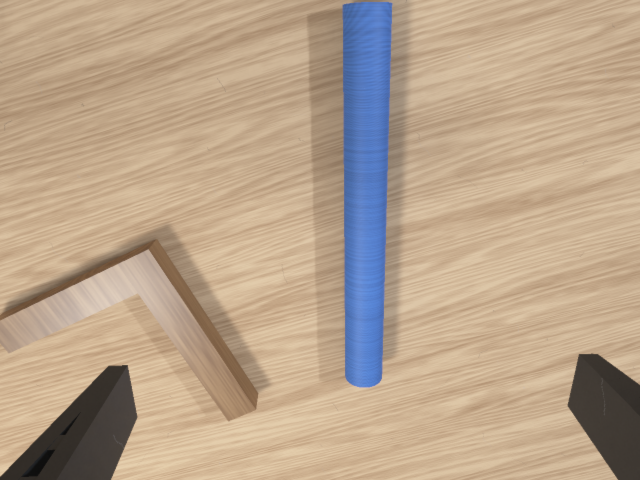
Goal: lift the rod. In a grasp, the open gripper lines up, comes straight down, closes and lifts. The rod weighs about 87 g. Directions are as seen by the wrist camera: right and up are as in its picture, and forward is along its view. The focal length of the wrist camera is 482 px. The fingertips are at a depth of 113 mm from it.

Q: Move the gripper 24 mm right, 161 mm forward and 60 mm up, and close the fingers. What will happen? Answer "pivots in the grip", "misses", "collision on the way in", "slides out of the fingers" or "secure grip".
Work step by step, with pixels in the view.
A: Open fingertips: (286, 195) and (467, 192)
Their height above the table: 6 mm
Way in: clear.
The fingers overlap it by 18 mm from their tips.
Width at the pads: 23 mm
Once gripped, the pads press on it head-on.
Weight: about 87 g
Center of mass: (365, 217), 12 mm horizontally from the middle of where it's gripped
The pads can hold that.
Answer: secure grip

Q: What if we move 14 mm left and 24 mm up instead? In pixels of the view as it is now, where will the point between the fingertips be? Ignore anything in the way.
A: (297, 282)

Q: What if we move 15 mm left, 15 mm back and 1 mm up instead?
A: (287, 404)
